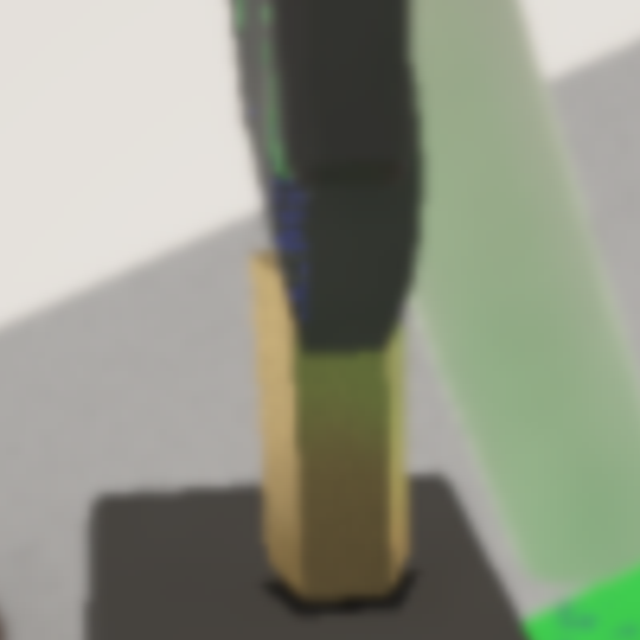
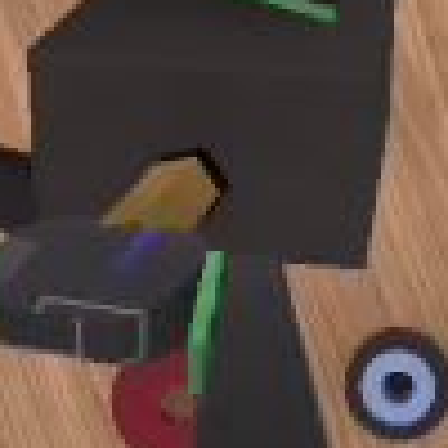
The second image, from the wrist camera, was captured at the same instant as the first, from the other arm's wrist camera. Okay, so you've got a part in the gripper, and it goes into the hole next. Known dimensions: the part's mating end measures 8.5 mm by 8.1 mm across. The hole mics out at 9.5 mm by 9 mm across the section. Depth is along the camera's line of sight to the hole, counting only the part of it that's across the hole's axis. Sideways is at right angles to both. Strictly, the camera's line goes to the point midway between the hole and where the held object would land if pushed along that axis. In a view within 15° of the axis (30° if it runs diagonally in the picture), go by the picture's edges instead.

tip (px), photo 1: (341, 568)
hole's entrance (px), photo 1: (343, 586)
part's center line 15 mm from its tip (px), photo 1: (332, 333)
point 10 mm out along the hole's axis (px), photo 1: (334, 428)
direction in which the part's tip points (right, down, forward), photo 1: [-0.04, 0.85, 0.53]
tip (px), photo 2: (185, 187)
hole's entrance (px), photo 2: (190, 183)
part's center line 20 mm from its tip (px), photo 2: (125, 256)
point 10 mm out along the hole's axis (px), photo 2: (172, 216)
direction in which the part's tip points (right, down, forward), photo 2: [0.25, -0.36, 0.90]
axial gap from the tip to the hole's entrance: 1 mm
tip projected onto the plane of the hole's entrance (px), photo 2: (187, 182)
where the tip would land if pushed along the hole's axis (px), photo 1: (342, 589)
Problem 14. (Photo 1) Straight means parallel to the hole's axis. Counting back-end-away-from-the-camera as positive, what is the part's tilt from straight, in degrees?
-7.0 degrees
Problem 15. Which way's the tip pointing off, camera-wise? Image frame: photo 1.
Away from the camera.
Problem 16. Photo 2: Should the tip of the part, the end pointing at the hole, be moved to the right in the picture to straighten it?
No
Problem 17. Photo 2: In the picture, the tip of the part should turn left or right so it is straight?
left
